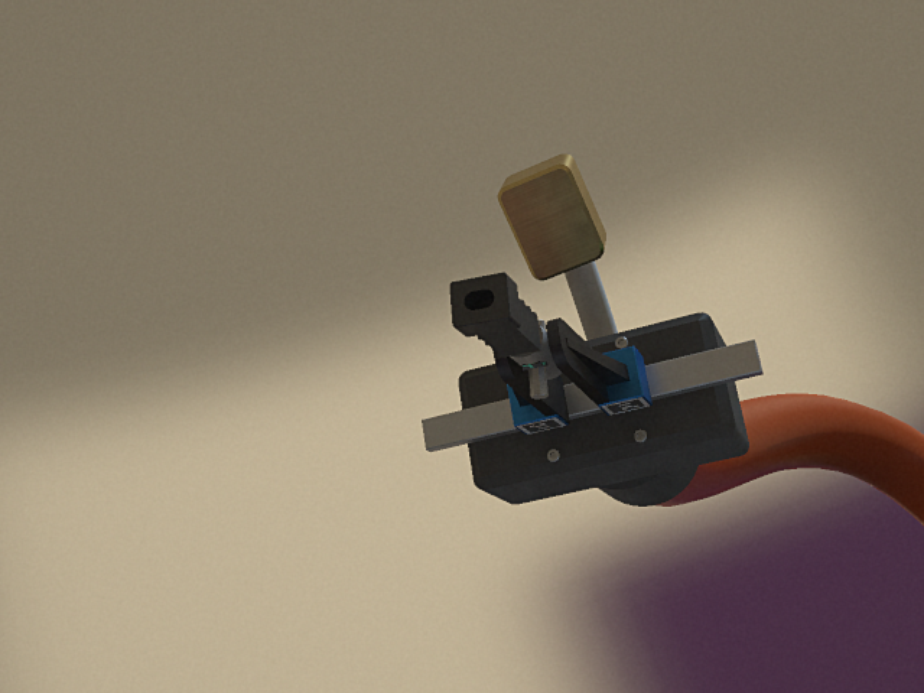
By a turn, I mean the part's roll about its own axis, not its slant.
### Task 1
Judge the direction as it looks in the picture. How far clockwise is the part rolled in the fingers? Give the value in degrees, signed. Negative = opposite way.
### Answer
+5
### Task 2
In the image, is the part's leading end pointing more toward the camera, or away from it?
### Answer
toward
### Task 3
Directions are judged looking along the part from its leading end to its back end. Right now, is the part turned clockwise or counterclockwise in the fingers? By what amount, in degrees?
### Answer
5 deg clockwise
